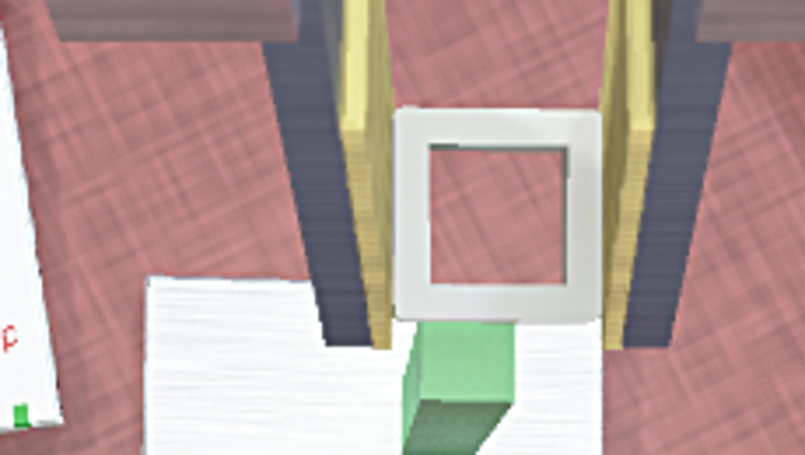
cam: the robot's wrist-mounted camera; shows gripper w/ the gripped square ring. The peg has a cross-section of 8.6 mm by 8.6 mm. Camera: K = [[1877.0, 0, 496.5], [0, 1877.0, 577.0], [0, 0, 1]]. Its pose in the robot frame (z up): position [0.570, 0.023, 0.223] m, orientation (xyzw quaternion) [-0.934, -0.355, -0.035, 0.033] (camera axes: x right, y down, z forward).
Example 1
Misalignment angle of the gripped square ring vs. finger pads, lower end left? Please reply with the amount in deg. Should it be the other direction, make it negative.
5
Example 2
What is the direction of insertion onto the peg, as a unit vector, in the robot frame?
[0.00, 0.00, -1.00]
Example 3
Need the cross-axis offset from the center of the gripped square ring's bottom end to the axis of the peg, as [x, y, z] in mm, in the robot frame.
[6.1, -9.9, 0.0]
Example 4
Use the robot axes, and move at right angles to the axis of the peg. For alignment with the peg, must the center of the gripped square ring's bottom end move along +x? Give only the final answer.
Yes
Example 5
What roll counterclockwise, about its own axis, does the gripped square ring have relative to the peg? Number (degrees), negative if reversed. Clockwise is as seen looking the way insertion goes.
1
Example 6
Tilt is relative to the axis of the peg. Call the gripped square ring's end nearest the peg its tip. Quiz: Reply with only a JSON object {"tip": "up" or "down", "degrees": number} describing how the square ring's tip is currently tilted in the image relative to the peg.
{"tip": "up", "degrees": 7}
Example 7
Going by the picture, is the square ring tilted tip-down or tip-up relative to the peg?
tip-up
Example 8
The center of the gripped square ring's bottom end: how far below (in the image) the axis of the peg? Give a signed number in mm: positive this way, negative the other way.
-11.4
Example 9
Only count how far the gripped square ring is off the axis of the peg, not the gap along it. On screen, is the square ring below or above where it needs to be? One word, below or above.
above
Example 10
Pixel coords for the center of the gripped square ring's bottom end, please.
[494, 220]
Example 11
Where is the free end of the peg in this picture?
[469, 353]
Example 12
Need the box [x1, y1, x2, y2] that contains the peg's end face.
[420, 304, 517, 401]
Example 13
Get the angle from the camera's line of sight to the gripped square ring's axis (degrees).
8
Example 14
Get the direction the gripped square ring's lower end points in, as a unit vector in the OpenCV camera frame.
[-0.09, -0.09, 0.99]
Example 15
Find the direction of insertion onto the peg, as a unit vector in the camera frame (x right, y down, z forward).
[-0.09, 0.04, 1.00]
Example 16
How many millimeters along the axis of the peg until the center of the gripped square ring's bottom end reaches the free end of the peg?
Hard to tell from nearly end-on: probably 0 to 16 mm. A look from the side would settle it.
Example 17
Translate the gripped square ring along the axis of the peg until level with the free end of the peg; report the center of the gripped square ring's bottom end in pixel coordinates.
[491, 228]
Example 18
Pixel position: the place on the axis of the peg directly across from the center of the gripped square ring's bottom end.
[471, 347]
